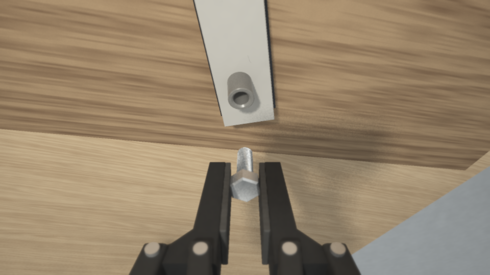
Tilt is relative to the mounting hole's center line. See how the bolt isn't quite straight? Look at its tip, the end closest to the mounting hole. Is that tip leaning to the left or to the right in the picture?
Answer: Right
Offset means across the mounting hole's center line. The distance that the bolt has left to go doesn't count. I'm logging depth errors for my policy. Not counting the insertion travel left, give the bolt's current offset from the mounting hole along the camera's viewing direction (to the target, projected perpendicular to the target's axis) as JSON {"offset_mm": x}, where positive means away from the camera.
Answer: {"offset_mm": 15.1}
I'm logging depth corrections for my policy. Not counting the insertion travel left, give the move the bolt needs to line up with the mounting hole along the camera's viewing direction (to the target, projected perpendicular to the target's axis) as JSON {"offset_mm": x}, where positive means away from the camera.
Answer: {"offset_mm": -15.1}
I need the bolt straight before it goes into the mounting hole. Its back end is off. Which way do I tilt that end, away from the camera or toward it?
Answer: Away from the camera.
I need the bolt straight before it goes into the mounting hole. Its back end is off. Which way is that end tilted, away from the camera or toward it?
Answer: Toward the camera.
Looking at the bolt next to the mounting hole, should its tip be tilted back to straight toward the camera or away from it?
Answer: Its tip should be tilted back toward the camera.
